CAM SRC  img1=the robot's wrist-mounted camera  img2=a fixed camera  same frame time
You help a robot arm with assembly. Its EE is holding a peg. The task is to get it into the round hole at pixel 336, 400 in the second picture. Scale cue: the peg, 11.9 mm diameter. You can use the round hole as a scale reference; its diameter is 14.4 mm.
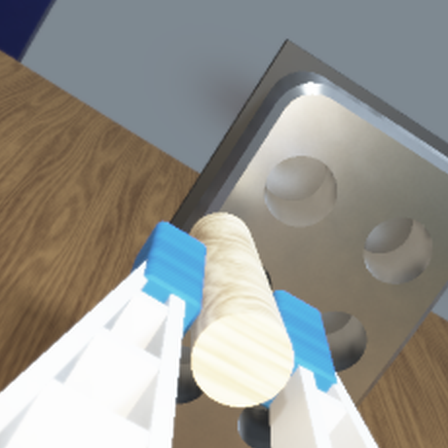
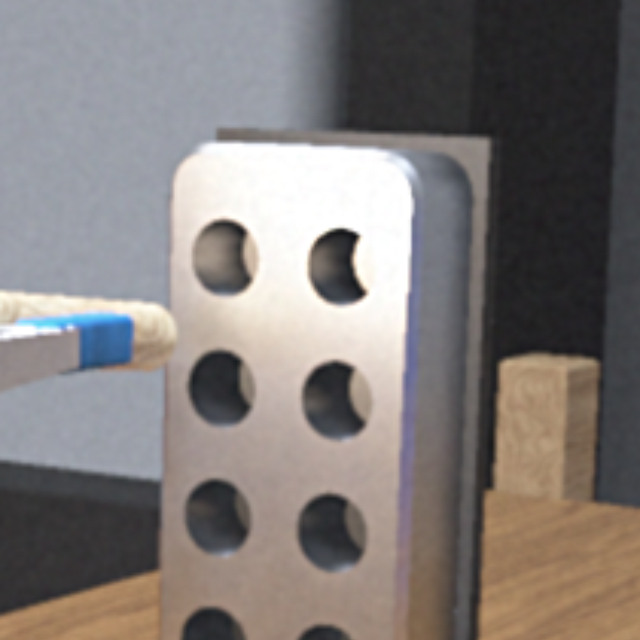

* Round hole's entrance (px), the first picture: [332, 342]
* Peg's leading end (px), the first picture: [219, 244]
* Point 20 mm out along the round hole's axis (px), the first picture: [345, 388]
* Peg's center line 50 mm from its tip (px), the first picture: [238, 341]
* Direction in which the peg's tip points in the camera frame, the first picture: [-0.07, -0.10, 0.99]
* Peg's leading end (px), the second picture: [148, 337]
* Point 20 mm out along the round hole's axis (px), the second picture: [280, 411]
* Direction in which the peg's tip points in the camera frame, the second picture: [0.50, 0.02, 0.87]
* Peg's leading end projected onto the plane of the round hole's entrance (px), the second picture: [178, 333]
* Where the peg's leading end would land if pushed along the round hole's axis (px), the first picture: [220, 227]
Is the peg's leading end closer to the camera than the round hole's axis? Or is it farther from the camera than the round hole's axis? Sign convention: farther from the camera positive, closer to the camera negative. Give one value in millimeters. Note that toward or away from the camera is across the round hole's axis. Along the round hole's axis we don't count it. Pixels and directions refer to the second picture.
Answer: 30
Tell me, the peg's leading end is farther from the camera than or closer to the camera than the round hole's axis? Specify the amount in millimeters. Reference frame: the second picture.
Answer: Farther, 30 mm
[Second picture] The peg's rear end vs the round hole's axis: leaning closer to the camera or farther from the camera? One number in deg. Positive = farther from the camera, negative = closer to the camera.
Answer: -2
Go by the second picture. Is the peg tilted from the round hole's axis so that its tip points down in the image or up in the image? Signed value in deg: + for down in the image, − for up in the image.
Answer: 6
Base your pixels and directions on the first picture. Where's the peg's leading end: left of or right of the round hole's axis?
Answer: Left
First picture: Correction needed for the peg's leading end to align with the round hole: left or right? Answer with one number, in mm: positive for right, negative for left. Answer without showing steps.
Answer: 19
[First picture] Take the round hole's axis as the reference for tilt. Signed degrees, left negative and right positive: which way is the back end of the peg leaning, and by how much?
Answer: +4°
